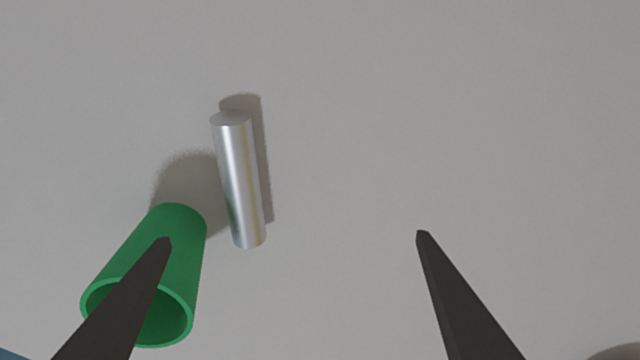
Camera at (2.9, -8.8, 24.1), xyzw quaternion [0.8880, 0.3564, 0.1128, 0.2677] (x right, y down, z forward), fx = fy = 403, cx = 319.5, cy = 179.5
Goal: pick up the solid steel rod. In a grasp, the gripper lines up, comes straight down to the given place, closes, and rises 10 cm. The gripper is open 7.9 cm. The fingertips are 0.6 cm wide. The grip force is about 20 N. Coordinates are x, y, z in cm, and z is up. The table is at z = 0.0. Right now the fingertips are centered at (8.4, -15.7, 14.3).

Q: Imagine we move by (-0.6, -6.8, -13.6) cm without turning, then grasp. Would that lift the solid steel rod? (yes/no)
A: yes

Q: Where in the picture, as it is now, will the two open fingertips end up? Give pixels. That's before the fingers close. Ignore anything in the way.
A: (167, 152) and (286, 149)

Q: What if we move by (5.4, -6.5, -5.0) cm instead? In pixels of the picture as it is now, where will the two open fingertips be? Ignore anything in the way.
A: (219, 295) and (365, 291)

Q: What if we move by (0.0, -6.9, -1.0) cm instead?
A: (85, 316) and (277, 311)

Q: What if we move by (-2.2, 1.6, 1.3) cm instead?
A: (115, 199) and (421, 191)

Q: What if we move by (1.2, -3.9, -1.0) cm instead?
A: (149, 294) and (350, 289)
